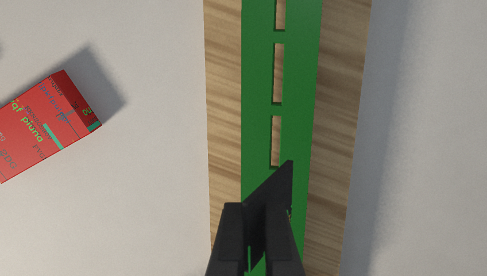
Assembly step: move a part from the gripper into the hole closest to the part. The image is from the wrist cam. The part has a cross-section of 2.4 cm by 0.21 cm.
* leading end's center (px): [289, 190]
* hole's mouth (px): [275, 143]
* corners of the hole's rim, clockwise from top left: [271, 115], [280, 116], [278, 169], [269, 168]
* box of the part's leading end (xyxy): [286, 159, 293, 220]
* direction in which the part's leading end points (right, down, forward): [0.49, -0.33, 0.81]
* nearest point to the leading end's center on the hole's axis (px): [260, 189]
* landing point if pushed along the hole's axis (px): [298, 143]
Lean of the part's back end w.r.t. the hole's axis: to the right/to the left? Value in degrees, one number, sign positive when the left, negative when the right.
18
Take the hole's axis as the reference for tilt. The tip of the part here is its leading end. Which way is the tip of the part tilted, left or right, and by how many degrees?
Right, 18 degrees
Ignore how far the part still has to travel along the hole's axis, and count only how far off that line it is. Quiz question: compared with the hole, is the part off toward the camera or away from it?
Toward it
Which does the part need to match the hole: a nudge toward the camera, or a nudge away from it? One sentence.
It needs a nudge away from the camera.
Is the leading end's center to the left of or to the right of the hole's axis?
right
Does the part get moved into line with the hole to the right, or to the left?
left
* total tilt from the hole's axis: 18 degrees
